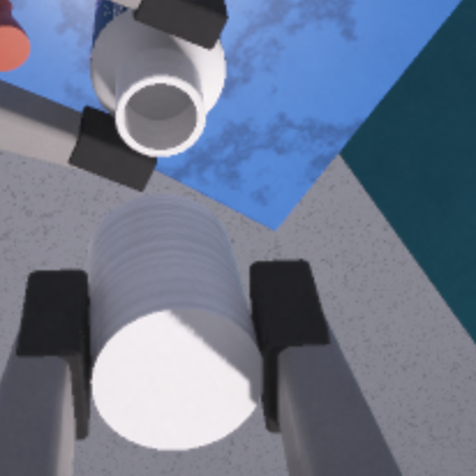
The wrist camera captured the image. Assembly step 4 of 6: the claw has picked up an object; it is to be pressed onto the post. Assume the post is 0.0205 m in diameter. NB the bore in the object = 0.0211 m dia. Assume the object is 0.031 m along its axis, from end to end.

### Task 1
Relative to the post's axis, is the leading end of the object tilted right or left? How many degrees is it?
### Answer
left, 4 deg
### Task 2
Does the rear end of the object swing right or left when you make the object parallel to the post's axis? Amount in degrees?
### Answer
left, 4 deg
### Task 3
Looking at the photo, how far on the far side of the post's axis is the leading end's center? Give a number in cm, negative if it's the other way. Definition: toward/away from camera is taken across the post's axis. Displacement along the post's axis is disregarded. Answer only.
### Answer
0.09
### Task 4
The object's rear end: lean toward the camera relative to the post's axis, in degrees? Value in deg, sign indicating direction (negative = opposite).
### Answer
0
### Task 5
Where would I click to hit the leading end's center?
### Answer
(159,255)
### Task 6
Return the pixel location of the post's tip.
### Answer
(160,117)
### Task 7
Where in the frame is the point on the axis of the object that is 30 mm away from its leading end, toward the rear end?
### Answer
(177,377)
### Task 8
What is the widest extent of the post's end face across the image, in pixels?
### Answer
87 px
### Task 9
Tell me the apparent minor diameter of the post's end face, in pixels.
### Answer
78 px
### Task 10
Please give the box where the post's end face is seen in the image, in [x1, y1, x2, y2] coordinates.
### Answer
[116, 77, 203, 155]
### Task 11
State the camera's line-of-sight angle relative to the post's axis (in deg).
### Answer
27 deg
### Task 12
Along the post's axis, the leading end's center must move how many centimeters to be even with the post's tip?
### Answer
5.12 cm
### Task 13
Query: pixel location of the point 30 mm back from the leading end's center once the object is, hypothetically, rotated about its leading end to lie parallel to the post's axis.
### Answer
(164,376)
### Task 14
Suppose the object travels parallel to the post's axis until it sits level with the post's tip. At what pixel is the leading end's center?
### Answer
(153,120)
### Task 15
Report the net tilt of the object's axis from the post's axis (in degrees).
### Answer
4 deg
